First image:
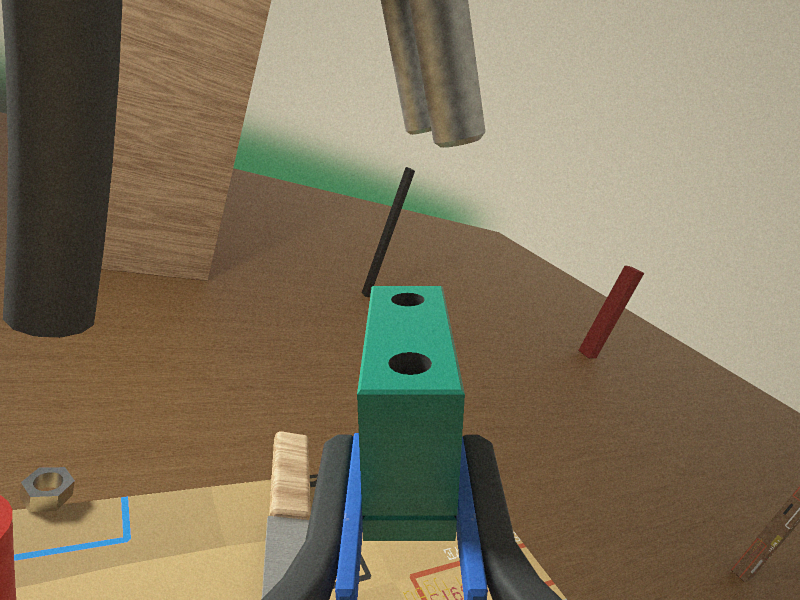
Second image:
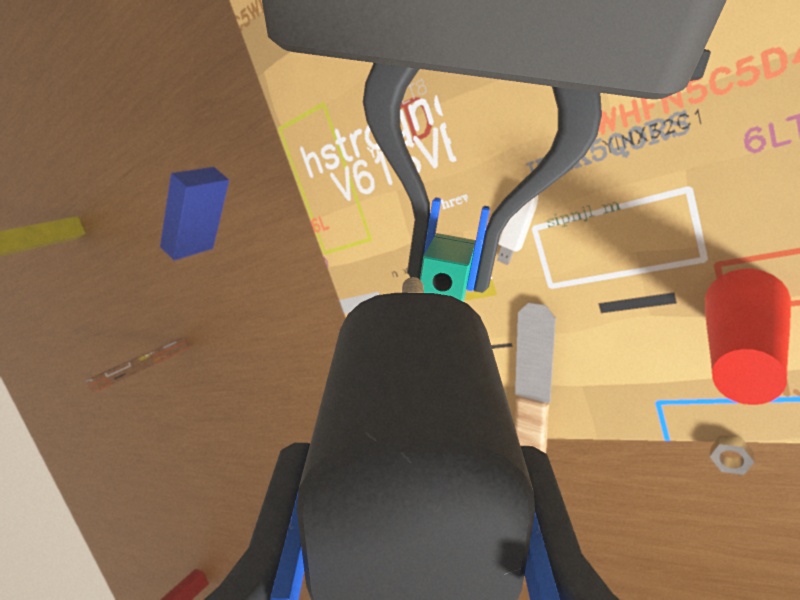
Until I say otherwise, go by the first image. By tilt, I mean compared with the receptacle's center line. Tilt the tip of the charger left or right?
Left
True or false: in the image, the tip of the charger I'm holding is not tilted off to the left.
True
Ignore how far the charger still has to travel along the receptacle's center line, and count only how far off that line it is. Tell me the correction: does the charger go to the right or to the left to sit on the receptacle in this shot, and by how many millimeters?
To the left, 3 millimeters
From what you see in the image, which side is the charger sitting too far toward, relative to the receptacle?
The right
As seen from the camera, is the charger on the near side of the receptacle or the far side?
near
